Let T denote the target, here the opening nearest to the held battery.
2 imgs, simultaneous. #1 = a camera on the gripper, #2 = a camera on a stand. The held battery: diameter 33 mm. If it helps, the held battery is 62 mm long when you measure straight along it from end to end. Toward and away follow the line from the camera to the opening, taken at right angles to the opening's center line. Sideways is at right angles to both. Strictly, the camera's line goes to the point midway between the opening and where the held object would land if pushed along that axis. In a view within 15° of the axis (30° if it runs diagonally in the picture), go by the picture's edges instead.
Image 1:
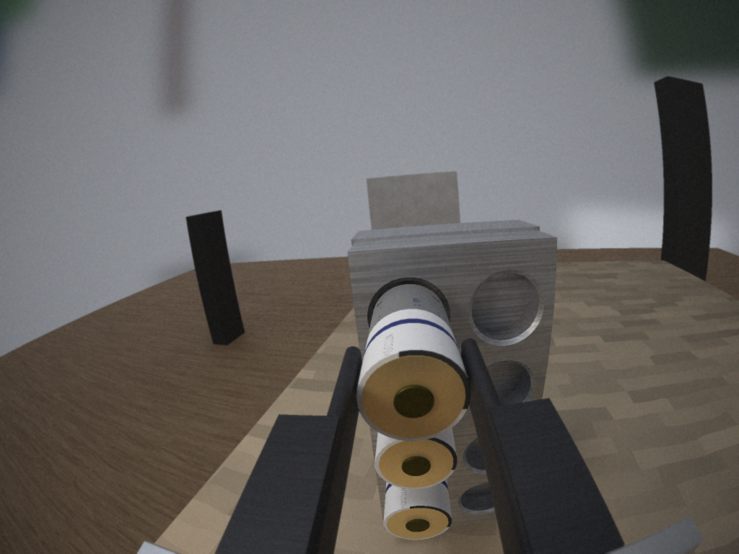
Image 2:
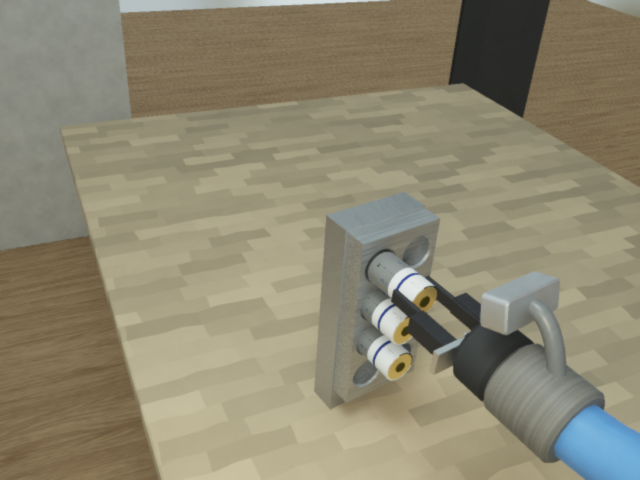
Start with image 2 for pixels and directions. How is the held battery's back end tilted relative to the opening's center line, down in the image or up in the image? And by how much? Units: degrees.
0°
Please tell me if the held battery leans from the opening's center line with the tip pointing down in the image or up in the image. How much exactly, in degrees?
0°
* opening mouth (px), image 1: (408, 317)
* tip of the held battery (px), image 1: (409, 319)
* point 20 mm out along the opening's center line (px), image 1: (410, 336)
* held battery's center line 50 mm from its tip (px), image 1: (412, 380)
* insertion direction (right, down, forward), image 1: [0.09, -0.27, 0.96]
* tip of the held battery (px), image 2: (381, 266)
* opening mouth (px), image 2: (380, 265)
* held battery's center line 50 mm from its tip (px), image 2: (416, 294)
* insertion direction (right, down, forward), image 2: [-0.57, -0.47, 0.68]
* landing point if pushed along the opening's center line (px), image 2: (380, 266)
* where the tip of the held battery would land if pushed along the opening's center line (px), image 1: (409, 318)
